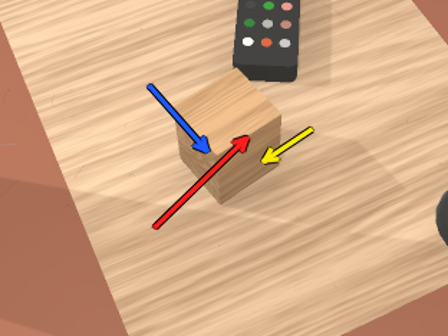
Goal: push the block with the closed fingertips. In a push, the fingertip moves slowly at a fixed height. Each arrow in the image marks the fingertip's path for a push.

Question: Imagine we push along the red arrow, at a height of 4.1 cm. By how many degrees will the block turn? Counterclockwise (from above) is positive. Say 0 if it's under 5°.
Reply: 28
